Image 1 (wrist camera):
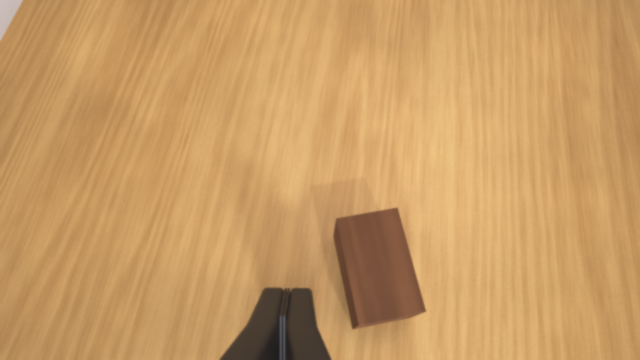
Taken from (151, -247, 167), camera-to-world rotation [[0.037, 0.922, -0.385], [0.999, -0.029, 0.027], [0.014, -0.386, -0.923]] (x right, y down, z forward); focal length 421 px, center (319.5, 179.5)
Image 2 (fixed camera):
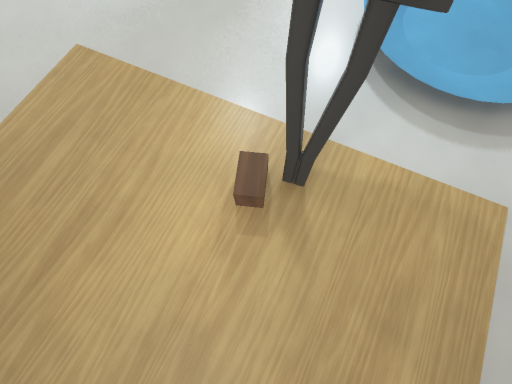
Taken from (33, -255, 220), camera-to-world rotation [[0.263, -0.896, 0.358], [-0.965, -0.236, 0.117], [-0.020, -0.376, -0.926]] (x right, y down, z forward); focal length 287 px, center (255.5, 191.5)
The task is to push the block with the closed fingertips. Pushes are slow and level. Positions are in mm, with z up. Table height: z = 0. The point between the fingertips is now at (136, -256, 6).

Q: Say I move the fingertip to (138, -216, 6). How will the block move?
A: It slides, and turns counterclockwise by about 55° (seen from above).

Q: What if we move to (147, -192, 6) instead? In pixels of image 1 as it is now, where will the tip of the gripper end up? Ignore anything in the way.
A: (464, 337)

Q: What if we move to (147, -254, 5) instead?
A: (291, 344)

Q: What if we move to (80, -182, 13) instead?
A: (467, 159)

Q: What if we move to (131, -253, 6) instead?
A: (294, 298)
